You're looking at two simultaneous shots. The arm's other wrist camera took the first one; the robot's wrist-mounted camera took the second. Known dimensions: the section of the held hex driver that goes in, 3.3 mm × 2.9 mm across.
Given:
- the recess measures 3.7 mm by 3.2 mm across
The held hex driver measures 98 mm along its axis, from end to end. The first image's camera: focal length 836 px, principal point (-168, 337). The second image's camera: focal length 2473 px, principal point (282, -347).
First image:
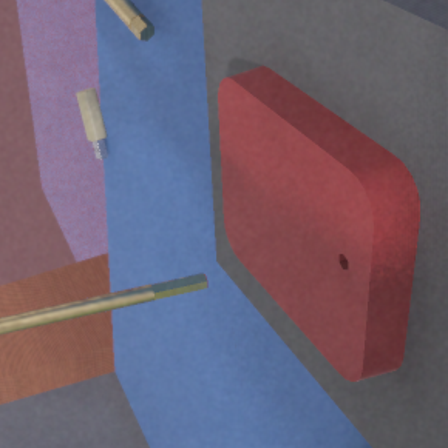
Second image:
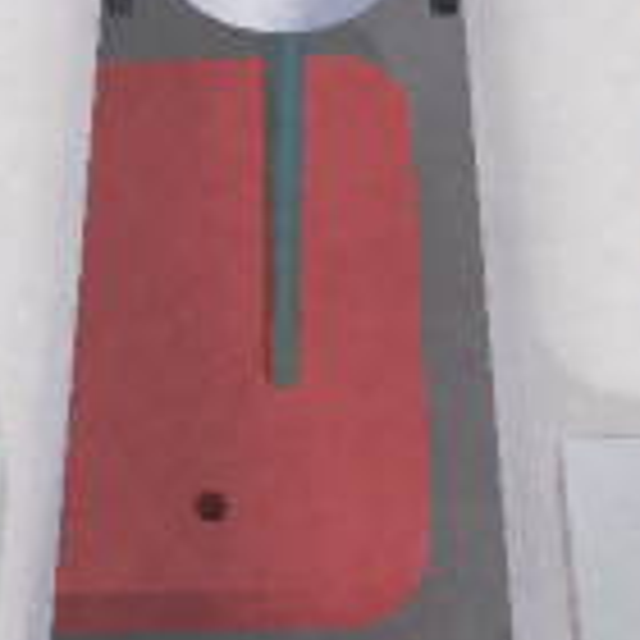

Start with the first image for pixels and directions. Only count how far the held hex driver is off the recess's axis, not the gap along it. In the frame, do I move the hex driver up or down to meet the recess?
down
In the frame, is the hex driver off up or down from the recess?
up
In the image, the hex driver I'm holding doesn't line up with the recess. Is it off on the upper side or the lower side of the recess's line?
upper
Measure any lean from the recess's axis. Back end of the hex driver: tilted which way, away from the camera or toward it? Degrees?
Away from the camera, 2°
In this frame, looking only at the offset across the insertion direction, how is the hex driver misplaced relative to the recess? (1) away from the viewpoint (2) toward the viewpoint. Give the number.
2
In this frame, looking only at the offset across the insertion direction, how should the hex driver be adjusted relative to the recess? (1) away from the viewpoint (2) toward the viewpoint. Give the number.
1
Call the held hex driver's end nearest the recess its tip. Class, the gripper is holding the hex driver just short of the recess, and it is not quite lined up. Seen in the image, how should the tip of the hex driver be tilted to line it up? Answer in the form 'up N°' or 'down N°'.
up 4°
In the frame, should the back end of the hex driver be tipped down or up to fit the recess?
down
